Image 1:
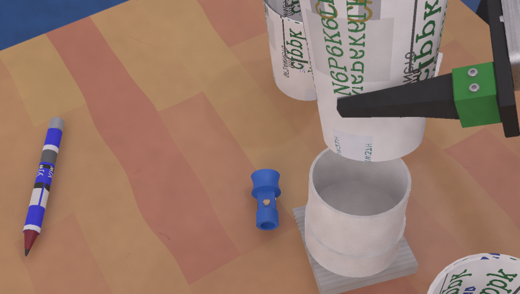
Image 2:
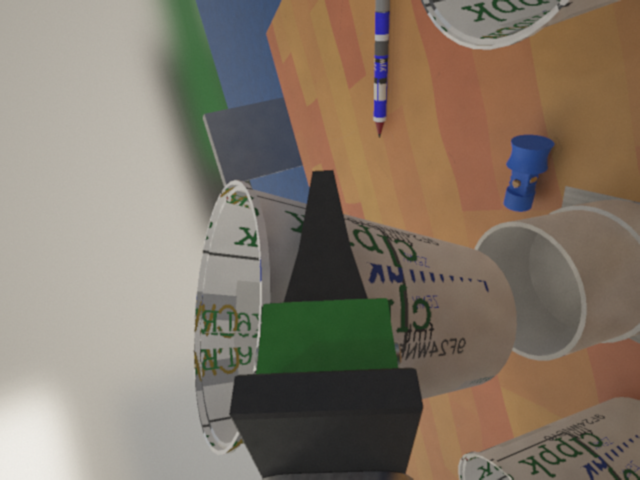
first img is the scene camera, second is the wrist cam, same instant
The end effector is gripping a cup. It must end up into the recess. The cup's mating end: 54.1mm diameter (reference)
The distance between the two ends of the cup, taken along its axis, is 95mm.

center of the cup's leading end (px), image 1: (372, 134)
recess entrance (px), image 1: (359, 177)
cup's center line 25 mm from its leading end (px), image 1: (372, 94)
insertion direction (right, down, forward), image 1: [0.04, 0.67, 0.74]
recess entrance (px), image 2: (519, 290)
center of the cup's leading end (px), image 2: (457, 314)
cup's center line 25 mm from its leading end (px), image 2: (407, 313)
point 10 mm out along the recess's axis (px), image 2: (501, 295)
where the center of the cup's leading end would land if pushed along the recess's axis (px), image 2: (526, 295)
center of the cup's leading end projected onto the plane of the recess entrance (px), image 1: (366, 176)
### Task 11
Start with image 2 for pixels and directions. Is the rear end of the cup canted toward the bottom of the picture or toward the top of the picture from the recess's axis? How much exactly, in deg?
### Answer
12 degrees up
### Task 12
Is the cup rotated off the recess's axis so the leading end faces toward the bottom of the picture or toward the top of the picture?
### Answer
down
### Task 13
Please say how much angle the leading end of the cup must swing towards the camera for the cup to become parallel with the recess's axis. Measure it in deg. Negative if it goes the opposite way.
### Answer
10
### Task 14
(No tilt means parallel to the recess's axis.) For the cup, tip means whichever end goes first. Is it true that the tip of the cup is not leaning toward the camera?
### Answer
Yes
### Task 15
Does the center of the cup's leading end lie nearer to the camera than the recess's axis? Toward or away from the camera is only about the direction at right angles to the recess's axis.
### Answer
yes
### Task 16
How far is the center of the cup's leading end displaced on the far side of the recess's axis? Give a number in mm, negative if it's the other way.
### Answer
-2.9
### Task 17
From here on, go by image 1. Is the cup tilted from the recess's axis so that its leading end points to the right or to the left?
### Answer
right
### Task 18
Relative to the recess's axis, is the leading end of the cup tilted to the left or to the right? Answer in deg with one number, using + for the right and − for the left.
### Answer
7
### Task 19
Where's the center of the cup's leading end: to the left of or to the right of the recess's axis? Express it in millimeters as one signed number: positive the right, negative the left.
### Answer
3.9
